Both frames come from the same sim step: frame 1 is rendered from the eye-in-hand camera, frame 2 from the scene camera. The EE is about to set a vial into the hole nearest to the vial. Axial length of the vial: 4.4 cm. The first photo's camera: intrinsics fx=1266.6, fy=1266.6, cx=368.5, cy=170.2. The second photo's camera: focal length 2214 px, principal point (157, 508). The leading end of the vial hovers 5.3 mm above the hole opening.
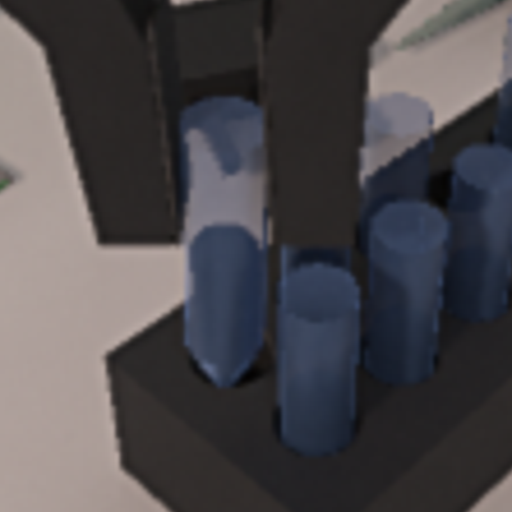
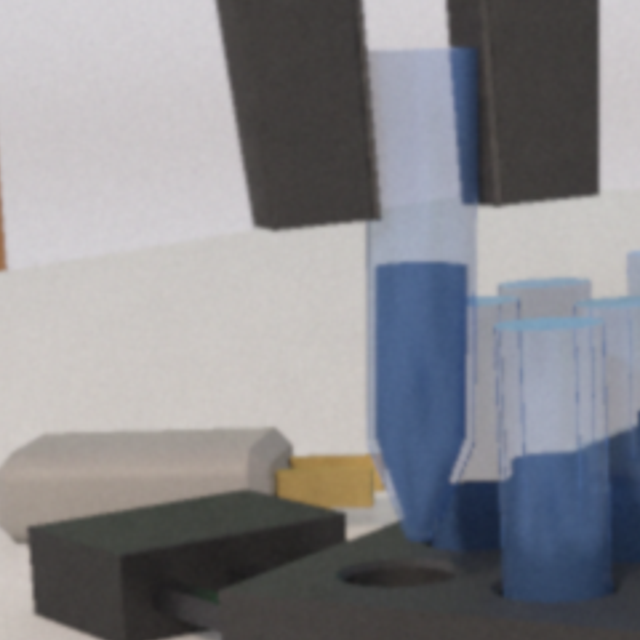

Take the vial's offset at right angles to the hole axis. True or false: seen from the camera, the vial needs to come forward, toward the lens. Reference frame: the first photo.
False
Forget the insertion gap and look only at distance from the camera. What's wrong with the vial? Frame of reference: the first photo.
Too close to the camera.
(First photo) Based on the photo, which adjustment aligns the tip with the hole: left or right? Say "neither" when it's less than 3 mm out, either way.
neither
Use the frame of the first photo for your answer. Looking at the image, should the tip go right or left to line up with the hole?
right
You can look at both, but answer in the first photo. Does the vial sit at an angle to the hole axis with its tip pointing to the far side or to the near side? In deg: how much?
2 deg to the far side
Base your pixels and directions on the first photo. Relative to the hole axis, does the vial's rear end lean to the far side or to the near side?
near side
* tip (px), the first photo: (225, 381)
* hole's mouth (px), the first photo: (232, 353)
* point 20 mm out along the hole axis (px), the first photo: (226, 251)
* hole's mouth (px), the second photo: (398, 572)
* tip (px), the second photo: (420, 538)
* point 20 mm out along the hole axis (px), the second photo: (389, 368)
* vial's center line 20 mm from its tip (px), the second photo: (420, 323)
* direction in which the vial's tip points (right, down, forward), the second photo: [0.02, 0.98, 0.21]
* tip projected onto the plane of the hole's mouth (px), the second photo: (422, 593)
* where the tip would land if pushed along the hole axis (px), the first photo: (226, 406)
